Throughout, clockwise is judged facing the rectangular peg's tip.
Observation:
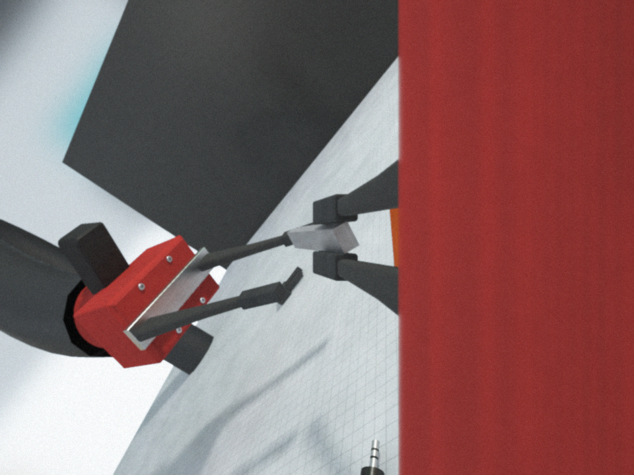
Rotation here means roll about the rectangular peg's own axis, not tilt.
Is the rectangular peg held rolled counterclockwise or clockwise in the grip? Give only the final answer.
clockwise

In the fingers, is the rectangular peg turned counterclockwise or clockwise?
clockwise

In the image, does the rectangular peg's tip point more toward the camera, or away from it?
away
